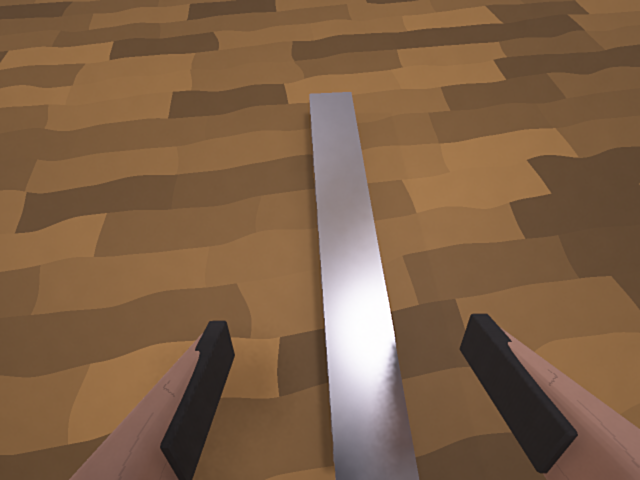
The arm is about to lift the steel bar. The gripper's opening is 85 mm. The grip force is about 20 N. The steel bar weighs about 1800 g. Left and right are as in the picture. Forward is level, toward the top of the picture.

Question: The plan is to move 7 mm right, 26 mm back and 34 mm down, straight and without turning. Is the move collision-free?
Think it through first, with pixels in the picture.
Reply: Path of the gripper's tip: (348, 335) to (359, 402)
Height above the table: 75 mm to 42 mm
Nothing is in the way.
Answer: Yes

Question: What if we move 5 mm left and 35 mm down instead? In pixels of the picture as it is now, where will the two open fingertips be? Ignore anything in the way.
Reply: (246, 340) and (416, 336)

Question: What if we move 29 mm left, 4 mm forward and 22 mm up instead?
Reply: (108, 320) and (403, 312)

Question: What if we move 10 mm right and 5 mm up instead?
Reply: (256, 337) and (501, 331)
